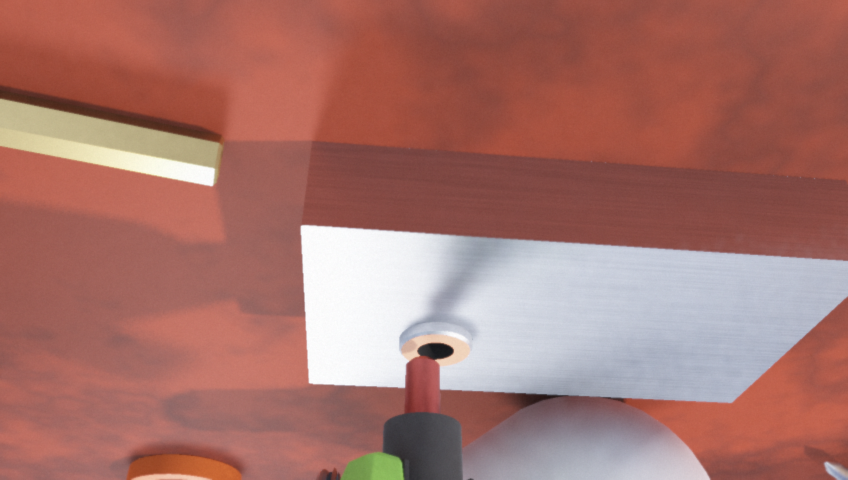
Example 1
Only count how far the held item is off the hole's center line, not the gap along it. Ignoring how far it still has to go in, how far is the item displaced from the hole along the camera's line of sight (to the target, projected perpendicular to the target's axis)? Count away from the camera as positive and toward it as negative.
-2 mm
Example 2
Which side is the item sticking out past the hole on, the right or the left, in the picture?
left
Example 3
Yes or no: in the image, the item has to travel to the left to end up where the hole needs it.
No
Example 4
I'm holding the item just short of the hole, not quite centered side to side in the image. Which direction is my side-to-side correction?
Rightward.
